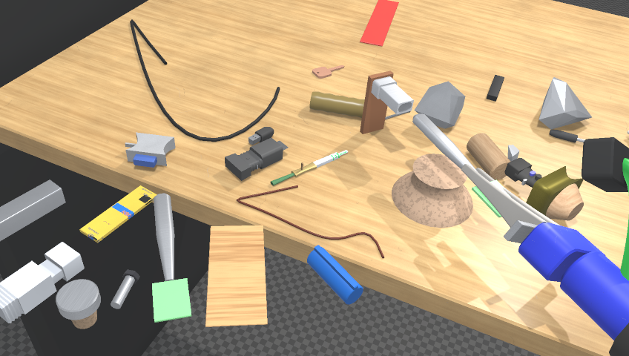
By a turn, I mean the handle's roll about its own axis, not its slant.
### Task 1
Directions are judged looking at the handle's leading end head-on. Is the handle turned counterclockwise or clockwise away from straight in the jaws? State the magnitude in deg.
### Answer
29 degrees clockwise
